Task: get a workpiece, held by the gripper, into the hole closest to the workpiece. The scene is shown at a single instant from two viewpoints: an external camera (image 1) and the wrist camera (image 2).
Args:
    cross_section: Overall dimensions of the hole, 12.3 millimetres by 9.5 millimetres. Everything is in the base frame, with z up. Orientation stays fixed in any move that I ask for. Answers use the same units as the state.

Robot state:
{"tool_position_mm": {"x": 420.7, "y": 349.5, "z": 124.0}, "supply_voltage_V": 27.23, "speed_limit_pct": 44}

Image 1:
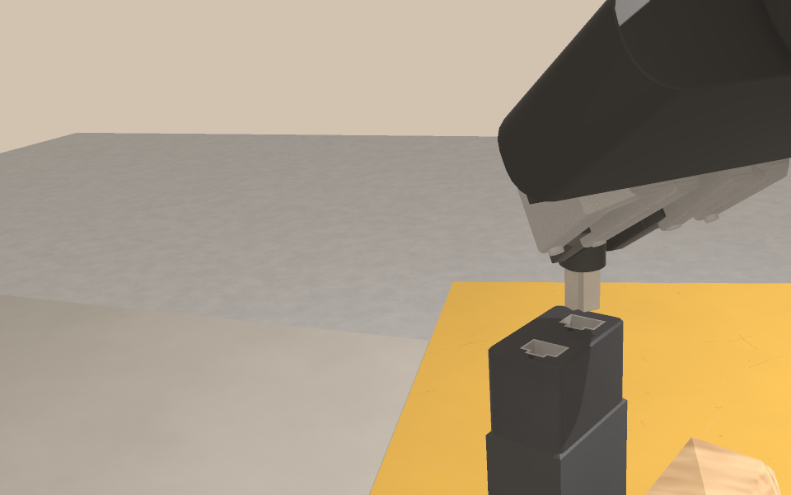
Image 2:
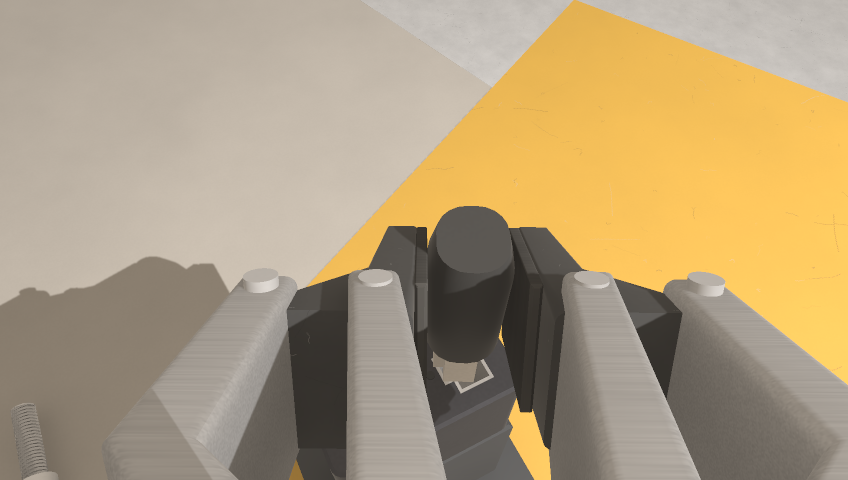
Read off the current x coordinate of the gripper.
420.7

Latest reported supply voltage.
27.23 V
